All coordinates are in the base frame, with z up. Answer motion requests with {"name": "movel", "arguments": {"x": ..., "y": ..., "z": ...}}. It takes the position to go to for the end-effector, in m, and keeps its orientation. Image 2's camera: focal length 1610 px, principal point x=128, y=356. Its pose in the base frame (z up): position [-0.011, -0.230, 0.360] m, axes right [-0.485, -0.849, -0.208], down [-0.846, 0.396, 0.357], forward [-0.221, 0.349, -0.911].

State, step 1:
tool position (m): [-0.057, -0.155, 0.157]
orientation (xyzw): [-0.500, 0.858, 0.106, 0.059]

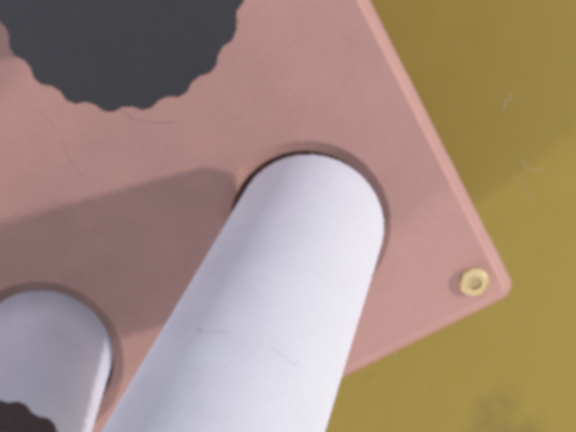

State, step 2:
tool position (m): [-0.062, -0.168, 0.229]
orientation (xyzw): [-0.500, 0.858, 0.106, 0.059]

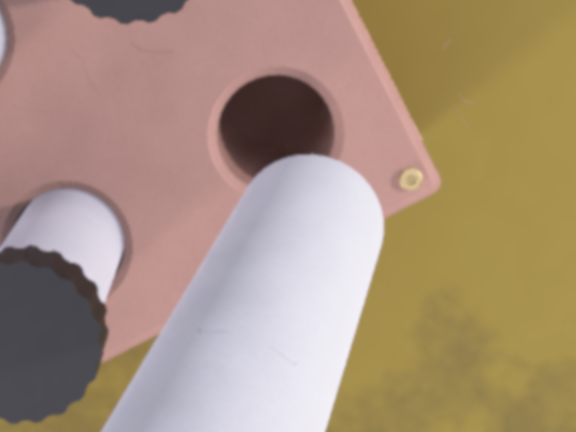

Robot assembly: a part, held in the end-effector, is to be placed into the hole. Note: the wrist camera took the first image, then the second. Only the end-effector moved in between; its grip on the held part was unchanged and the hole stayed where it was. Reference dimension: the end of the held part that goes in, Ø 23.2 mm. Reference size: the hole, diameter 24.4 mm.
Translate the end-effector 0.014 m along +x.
{"name": "movel", "arguments": {"x": -0.048, "y": -0.168, "z": 0.229}}
